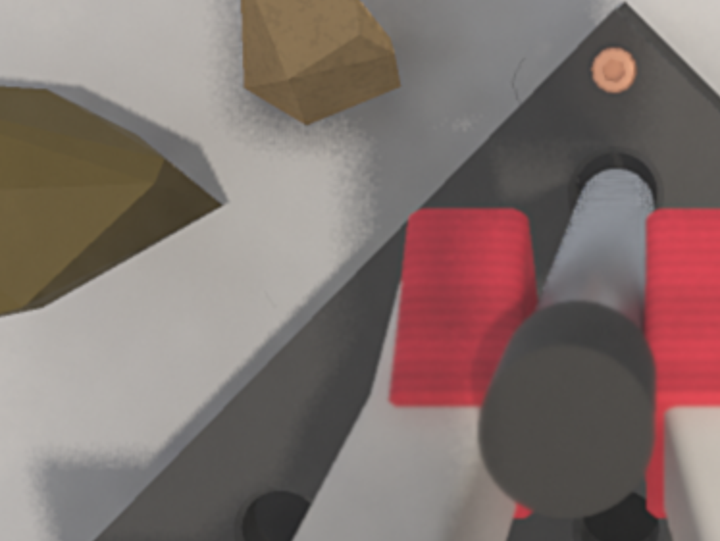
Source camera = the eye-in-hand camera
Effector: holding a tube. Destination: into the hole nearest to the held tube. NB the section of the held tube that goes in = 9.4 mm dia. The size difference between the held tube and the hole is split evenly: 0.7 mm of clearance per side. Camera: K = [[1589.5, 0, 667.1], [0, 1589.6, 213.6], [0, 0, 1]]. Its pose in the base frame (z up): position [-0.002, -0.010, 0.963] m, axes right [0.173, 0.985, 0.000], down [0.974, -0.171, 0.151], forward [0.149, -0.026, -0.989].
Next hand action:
It's lined up and straight, so guide it straight in.
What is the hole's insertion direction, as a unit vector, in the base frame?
[0.00, 0.00, -1.00]
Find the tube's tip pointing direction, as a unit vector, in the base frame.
[0.00, 0.00, -1.00]
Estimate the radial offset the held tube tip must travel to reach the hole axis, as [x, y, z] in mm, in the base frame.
[-0.4, -0.3, 0.0]
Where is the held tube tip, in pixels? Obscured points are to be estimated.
[616, 205]
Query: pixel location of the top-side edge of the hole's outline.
[615, 153]
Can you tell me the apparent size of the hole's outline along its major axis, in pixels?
83 px
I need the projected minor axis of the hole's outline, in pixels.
81 px
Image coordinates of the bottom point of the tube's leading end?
[616, 238]
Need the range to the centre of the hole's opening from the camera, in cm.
20.7 cm
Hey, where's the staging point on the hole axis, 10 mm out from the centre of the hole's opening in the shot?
[613, 205]
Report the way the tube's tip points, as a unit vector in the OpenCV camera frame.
[0.00, -0.15, 0.99]
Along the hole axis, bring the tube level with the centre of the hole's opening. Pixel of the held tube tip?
[618, 197]
